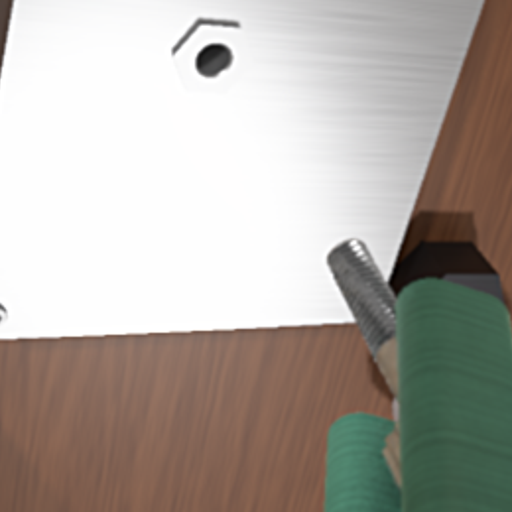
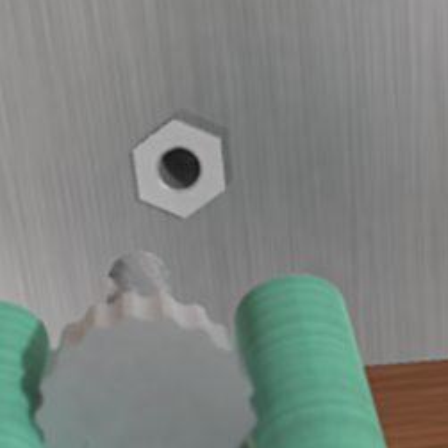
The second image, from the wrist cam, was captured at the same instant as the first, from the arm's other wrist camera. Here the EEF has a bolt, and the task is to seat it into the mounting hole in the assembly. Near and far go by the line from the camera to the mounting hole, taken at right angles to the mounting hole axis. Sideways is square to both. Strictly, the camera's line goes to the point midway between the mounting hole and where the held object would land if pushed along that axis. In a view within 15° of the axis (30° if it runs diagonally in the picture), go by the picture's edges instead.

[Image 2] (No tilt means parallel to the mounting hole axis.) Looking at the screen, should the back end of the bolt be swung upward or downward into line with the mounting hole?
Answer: downward
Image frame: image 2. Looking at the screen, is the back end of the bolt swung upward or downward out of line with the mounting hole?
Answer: upward
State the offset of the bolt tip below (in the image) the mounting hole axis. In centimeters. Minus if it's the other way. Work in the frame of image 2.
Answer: -0.11
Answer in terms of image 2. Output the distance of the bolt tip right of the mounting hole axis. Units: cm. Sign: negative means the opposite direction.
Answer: -0.01
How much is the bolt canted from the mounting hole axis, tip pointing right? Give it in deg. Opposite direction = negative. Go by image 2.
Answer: -7
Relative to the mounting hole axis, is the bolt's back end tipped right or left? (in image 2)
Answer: Right
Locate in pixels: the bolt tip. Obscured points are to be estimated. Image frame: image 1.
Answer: x=345, y=254
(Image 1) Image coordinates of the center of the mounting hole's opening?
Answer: x=214, y=60
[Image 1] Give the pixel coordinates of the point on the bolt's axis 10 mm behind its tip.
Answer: x=375, y=309
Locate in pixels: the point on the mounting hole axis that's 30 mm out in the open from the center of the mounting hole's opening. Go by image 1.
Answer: x=272, y=151
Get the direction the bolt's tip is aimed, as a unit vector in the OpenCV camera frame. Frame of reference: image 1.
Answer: [-0.37, -0.57, 0.74]
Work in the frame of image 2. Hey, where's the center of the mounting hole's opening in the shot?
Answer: x=179, y=169
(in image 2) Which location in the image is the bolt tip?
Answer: x=138, y=279
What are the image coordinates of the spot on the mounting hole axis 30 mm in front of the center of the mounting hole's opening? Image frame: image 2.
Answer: x=161, y=221
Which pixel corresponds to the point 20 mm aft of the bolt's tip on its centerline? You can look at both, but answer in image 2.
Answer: x=142, y=348
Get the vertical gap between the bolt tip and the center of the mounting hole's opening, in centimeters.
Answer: 5.58
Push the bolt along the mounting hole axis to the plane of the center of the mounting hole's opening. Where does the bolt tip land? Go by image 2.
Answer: x=178, y=162
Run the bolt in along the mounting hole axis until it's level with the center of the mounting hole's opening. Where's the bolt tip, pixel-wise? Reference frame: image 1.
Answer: x=219, y=61
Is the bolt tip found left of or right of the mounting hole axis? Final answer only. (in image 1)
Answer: Right
